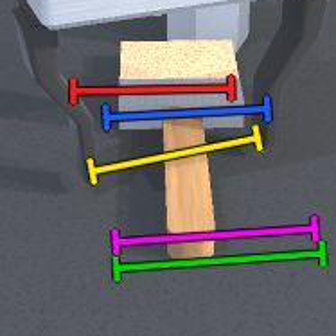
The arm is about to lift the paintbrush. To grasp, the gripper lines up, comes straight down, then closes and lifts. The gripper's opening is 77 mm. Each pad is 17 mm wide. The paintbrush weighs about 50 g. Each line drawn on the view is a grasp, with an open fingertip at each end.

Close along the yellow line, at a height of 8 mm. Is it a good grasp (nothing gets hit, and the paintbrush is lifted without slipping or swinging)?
Yes.
